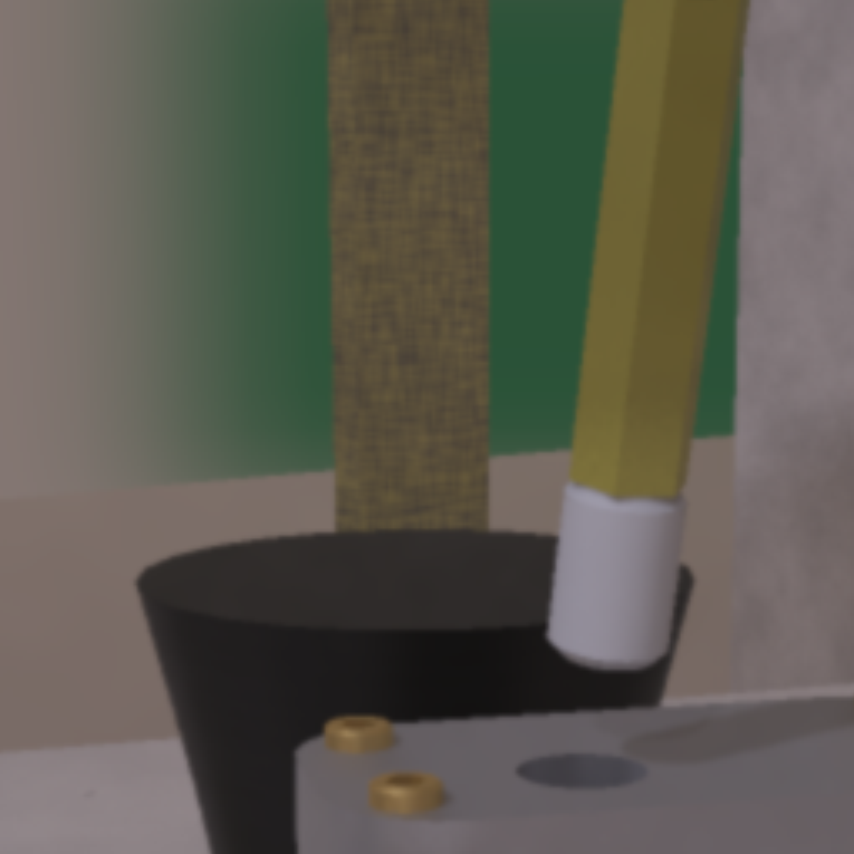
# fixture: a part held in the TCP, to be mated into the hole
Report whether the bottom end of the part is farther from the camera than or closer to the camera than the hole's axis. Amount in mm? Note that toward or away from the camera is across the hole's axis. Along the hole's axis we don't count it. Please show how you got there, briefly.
Lower end at (606, 654), hole at (582, 770)
Gap along the axis ≈ 8.8 mm
Pushed straight in, it lands at (605, 772)
Its miss has a component of 1.2 px closer to the camera
Scale that way ≈ 3.6 px/mm
Offset = 1.2 / 3.6 = 0.3 mm
=> 0.3 mm closer

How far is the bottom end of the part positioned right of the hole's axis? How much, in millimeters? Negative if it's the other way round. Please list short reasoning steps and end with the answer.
Lower end at (606, 654), hole at (582, 770)
Gap along the axis ≈ 8.8 mm
Pushed straight in, it lands at (605, 772)
Its miss has a component of 22.9 px right
Scale that way ≈ 13.68 px/mm
Offset = 22.9 / 13.68 = 1.7 mm
=> 1.7

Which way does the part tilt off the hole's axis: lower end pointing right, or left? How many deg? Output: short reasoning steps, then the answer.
Lower end at (606, 654)
30 mm back along its center line: (657, 240)
If it were straight, that would be at (610, 232)
The difference has a component of 46.7 px right
At about 14.56 px/mm, that's 46.7 / 14.56 = 3.2 mm
Its top leans asin(3.2 / 30) = 6° that way, so its lower end points left
=> 6° left

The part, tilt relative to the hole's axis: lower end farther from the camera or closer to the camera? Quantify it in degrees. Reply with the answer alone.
7° farther
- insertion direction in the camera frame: [0.00, 0.98, 0.21]
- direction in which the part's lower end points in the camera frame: [-0.10, 0.94, 0.33]
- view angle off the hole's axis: 75°
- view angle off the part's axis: 71°
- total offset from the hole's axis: 1.7 mm
